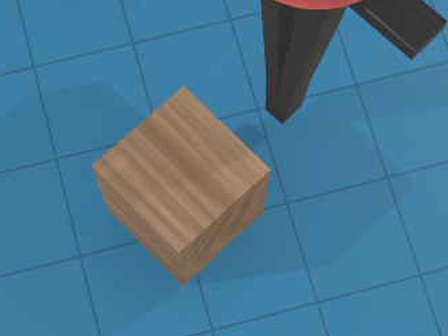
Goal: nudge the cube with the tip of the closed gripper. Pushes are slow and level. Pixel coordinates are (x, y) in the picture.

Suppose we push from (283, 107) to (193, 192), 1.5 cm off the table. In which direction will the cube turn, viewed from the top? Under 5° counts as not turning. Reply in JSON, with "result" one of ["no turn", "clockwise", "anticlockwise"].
{"result": "no turn"}
